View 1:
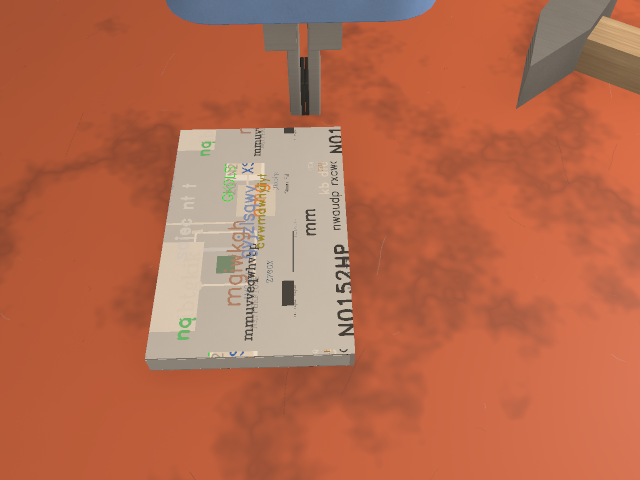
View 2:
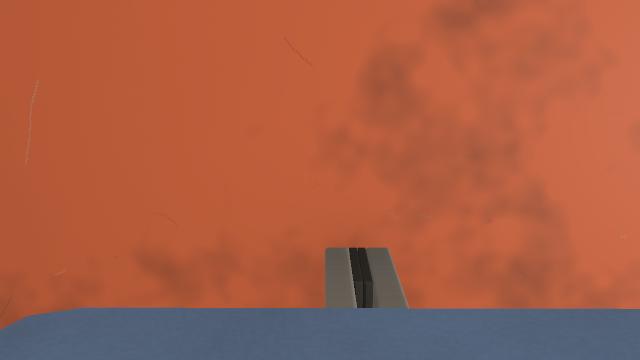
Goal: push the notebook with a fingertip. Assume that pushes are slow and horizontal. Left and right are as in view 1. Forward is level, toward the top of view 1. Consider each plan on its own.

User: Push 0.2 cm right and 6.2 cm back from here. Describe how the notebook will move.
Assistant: It slides, and turns clockwise by about 10° (seen from above).

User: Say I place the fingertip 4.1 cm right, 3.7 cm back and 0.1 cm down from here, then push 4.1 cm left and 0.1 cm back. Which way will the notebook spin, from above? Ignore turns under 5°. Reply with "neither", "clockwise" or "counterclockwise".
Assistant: counterclockwise

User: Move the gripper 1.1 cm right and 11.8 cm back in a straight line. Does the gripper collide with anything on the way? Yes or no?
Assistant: Yes

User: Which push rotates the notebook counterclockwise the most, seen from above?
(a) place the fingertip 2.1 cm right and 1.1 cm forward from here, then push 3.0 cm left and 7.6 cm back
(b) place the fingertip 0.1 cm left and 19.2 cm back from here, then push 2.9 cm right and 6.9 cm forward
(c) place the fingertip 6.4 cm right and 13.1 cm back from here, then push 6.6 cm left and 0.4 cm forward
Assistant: (b)

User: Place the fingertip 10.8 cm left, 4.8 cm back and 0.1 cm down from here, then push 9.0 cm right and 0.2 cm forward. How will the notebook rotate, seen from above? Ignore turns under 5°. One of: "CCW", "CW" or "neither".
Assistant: CW

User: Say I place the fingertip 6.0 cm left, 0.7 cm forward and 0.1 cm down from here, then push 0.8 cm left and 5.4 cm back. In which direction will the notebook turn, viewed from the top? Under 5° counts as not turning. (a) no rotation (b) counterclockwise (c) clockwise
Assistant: b

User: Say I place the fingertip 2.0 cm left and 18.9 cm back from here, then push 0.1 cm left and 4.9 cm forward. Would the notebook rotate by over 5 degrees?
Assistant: No

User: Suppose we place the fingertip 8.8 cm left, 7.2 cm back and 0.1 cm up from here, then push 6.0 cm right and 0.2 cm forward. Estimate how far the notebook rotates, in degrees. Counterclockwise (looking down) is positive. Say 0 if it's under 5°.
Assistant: -20

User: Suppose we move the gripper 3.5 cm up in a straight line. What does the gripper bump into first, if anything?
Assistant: Nothing
